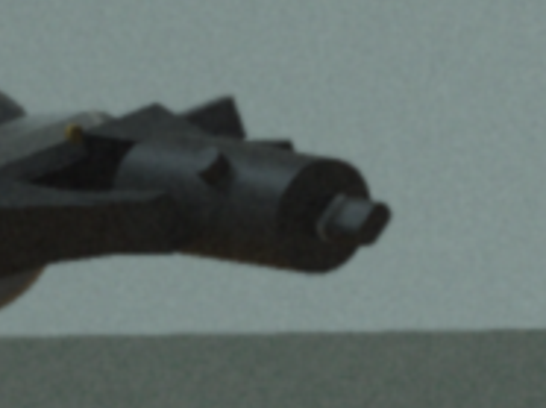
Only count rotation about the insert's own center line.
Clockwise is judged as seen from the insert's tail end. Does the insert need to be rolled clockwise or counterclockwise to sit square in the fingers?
counterclockwise

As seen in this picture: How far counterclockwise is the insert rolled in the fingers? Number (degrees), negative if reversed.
31
